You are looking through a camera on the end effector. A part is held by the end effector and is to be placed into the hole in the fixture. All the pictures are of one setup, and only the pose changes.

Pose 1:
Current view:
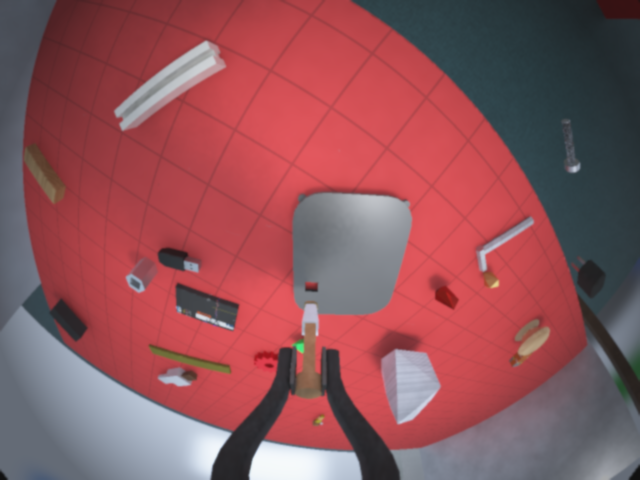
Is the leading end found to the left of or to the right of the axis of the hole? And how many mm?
0.0 mm
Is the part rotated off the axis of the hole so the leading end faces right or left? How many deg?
0.0°
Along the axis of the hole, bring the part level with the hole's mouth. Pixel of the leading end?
[311, 287]
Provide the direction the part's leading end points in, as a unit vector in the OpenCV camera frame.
[0.00, -0.50, 0.87]

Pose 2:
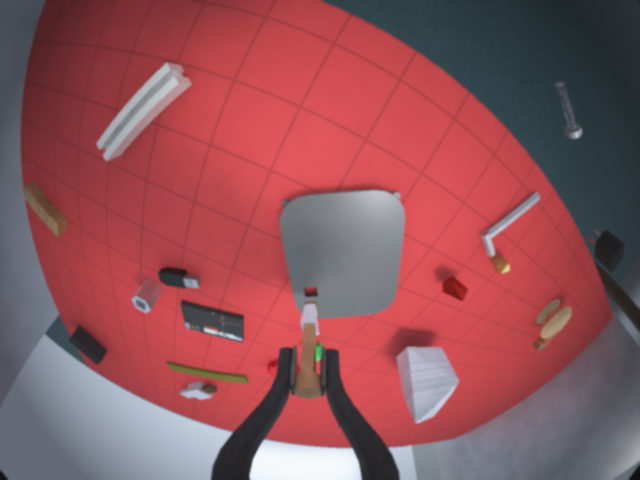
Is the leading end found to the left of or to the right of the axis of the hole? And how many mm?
Right, 0.3 mm
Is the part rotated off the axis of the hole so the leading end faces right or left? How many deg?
Right, 0.1°
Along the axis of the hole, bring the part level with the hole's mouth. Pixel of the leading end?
[311, 292]
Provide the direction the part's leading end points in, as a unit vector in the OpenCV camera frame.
[0.00, -0.50, 0.87]

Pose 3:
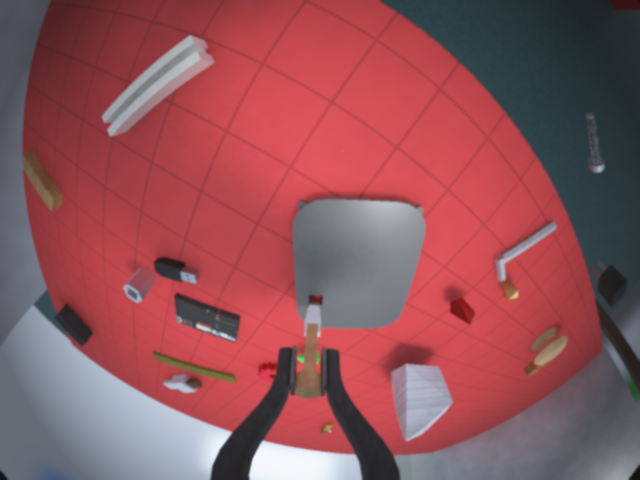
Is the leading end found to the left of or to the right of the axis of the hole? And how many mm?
Left, 0.7 mm
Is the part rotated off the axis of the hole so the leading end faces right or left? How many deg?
Left, 0.2°
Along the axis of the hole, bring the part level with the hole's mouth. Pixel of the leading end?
[314, 303]
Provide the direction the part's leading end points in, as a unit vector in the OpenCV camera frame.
[0.04, -0.47, 0.88]

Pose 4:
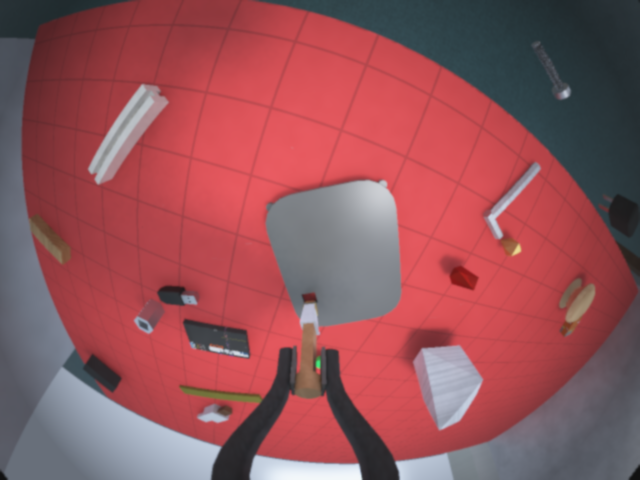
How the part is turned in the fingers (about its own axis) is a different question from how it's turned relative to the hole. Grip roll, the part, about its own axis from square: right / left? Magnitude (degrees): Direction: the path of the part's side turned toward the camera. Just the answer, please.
Left, 11.4°
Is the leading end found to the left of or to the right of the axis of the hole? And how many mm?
Right, 0.9 mm
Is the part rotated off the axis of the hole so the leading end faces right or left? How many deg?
Left, 0.4°
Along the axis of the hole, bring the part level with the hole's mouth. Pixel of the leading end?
[310, 301]
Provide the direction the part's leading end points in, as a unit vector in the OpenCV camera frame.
[0.00, -0.50, 0.87]

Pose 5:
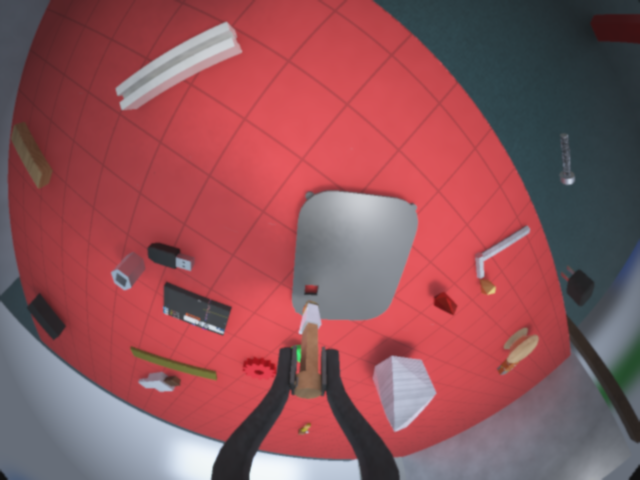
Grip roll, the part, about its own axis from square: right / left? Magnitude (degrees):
Right, 17.8°
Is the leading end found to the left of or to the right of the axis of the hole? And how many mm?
Left, 0.7 mm
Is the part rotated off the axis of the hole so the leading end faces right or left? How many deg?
Right, 2.8°
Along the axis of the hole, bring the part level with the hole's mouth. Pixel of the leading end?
[310, 294]
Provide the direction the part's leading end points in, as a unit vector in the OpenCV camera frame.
[0.00, -0.50, 0.87]

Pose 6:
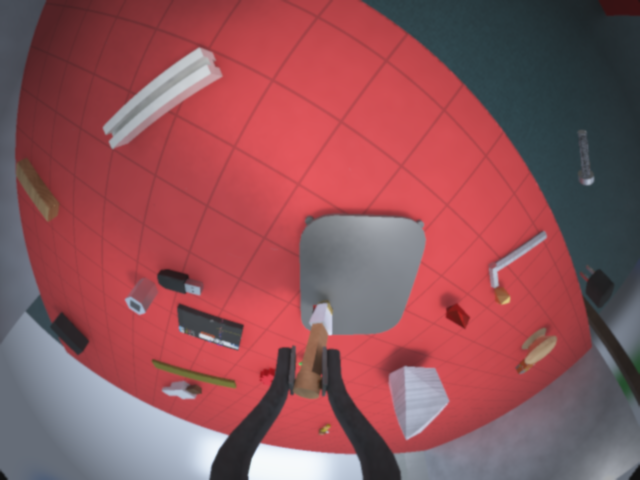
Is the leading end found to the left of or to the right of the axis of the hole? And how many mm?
Right, 4.7 mm
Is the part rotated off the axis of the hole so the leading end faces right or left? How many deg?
Right, 10.0°
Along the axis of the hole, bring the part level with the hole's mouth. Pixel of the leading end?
[326, 301]
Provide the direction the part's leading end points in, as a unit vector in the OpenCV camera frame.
[0.17, -0.52, 0.84]

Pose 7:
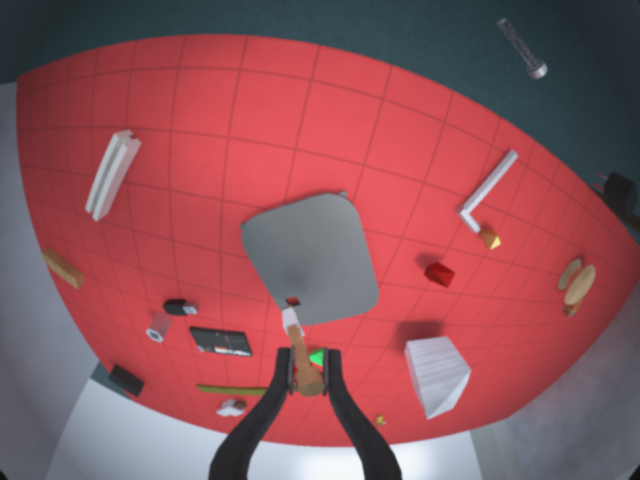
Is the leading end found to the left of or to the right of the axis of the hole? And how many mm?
Left, 3.2 mm
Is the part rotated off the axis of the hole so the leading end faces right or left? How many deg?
Left, 15.4°
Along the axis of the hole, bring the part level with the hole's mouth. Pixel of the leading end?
[289, 295]
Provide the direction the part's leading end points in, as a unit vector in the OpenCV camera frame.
[-0.28, -0.39, 0.88]

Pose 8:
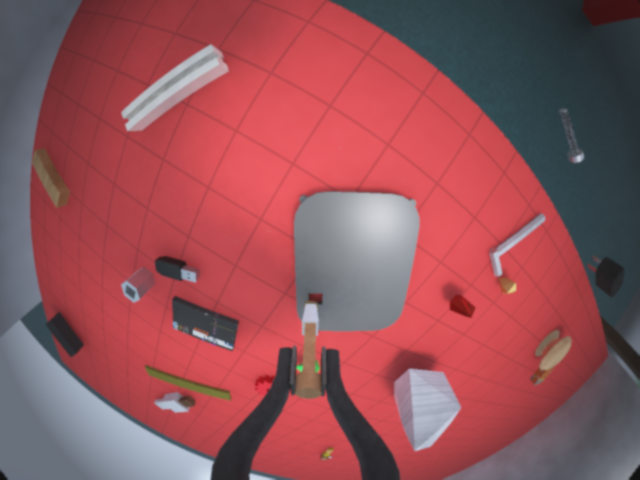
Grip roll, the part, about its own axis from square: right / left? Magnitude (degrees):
0.0°
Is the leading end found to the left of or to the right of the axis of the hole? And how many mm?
Left, 2.9 mm
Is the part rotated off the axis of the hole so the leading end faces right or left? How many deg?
Left, 1.9°
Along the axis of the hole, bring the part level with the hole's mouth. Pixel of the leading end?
[311, 302]
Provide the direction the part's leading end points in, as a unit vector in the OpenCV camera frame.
[0.00, -0.50, 0.87]
